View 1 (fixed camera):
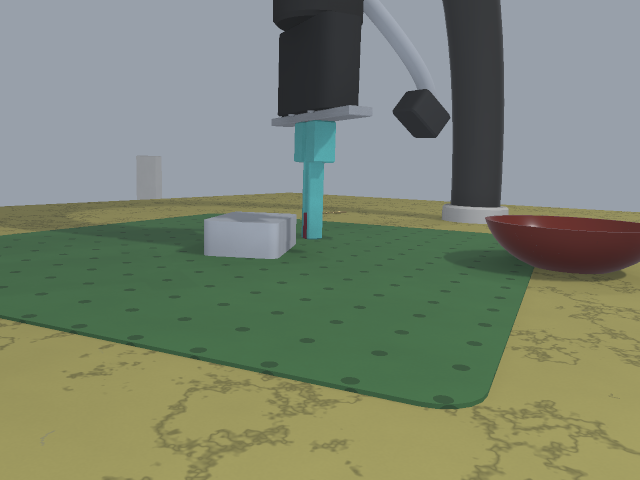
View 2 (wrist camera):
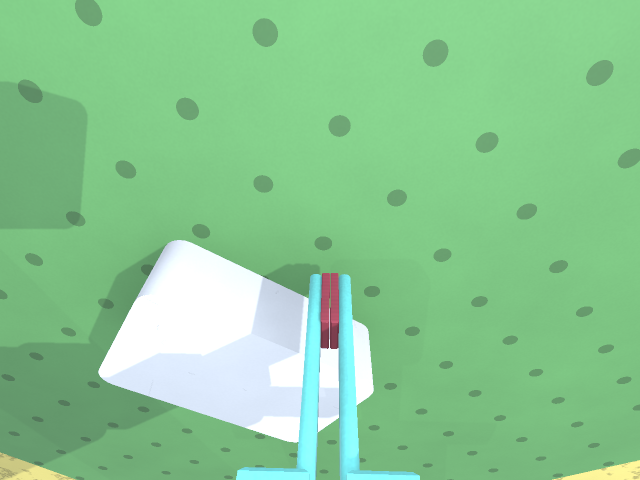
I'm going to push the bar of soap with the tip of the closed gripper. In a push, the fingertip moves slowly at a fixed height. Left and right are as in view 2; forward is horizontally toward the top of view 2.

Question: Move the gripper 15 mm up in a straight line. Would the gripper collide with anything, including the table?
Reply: No
